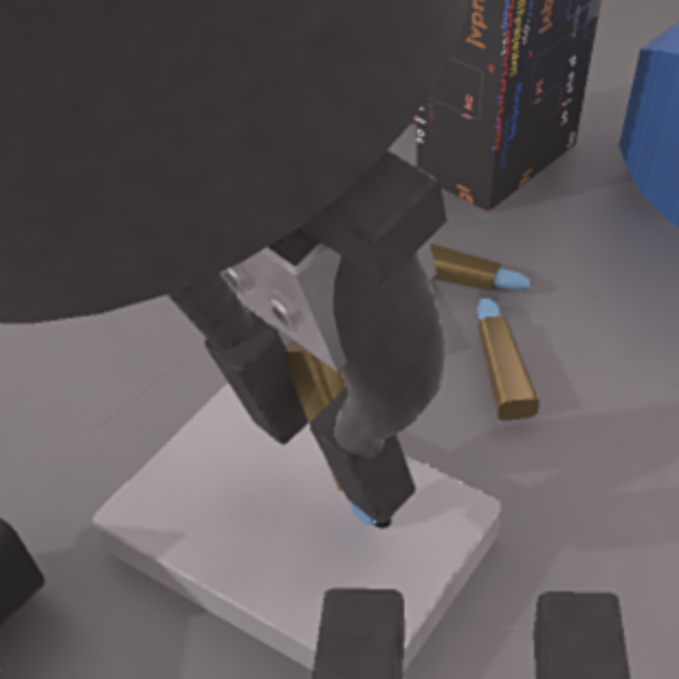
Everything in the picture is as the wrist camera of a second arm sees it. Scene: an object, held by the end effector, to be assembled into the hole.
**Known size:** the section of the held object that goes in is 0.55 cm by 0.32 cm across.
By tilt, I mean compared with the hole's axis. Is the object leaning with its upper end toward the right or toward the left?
Its upper end is leaning toward the left.

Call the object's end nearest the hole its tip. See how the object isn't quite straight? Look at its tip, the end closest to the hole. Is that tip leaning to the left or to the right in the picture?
Right

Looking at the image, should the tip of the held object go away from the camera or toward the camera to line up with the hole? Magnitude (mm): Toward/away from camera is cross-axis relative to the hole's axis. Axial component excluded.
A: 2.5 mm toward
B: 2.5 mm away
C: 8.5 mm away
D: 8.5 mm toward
B

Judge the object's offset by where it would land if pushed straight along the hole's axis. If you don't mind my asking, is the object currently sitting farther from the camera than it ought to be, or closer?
closer

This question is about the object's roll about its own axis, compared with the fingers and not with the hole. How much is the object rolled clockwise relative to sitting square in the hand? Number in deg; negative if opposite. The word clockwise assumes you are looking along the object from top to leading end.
-7.5

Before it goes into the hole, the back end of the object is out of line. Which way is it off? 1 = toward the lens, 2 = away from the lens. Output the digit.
2

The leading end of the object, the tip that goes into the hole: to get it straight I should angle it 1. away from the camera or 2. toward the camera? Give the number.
1

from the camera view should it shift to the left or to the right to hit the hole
to the right

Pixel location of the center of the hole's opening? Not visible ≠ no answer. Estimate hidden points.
(377, 518)

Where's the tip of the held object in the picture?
(369, 523)

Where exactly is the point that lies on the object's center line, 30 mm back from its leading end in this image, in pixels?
(320, 389)

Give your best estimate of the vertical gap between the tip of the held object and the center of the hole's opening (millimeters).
1.9 mm

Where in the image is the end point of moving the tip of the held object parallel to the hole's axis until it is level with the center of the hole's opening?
(370, 528)
